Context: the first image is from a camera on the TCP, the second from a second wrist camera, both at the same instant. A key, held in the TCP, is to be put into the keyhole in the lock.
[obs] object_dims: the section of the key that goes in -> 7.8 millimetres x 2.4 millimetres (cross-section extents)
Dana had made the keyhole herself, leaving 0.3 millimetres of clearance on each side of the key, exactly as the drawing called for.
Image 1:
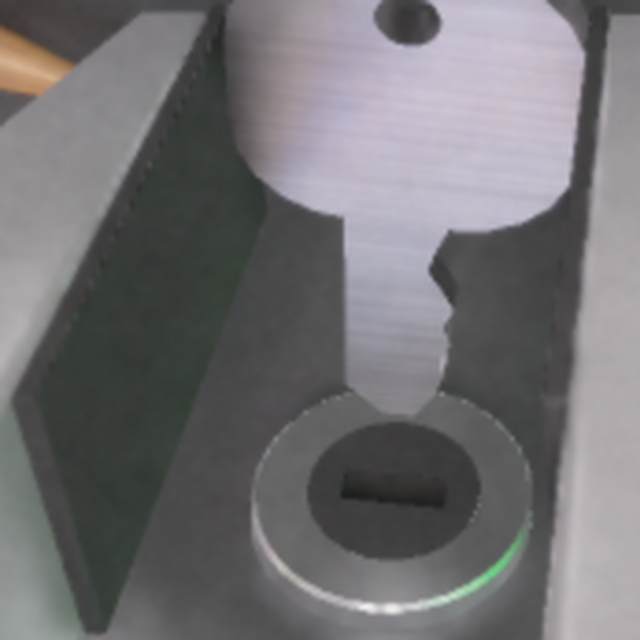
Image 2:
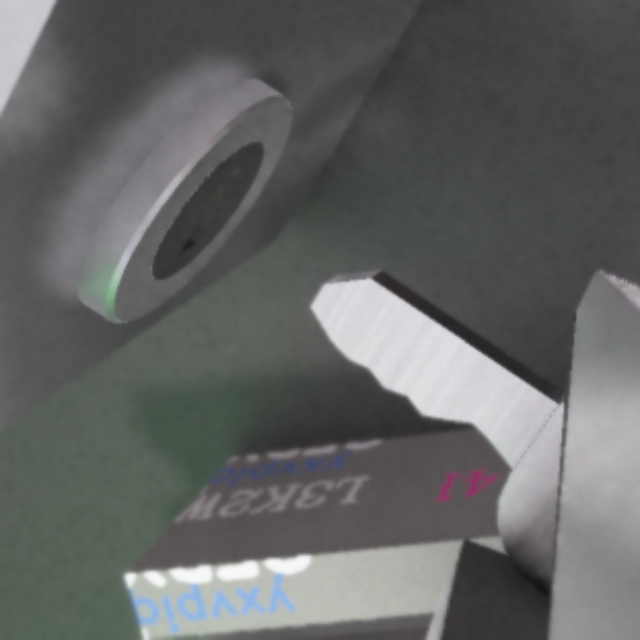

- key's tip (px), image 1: (400, 401)
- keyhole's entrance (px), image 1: (394, 489)
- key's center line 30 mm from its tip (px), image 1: (409, 111)
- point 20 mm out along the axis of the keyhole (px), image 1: (403, 319)
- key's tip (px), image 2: (323, 290)
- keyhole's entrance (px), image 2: (210, 210)
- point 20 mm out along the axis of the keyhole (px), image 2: (411, 339)
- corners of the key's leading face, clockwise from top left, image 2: (324, 284), (336, 275), (323, 296), (310, 306)
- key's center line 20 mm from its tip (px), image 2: (523, 424)
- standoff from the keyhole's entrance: 11.7 mm
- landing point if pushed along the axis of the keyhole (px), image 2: (204, 214)
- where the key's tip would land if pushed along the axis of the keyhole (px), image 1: (395, 496)
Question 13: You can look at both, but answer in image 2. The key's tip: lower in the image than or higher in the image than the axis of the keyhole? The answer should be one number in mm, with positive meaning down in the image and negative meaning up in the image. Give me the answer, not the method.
0.5
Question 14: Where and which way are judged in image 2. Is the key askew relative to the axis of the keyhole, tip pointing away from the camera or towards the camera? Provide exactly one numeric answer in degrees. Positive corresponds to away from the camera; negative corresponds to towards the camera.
2.7
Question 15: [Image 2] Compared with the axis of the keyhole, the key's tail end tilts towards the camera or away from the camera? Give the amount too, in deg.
towards, 2.7°
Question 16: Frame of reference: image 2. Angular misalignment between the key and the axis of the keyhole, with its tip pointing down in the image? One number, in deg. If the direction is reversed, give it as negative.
-0.9
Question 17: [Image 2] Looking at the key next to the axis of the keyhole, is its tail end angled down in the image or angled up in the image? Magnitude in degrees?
down, 0.9°
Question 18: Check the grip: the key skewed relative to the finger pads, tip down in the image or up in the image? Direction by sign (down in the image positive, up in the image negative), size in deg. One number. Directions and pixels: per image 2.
-8.1
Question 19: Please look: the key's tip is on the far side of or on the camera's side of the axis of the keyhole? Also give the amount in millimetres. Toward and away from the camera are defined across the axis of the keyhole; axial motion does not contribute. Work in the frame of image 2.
camera's side, 0.5 mm
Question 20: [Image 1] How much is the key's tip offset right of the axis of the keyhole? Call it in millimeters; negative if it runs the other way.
0.1
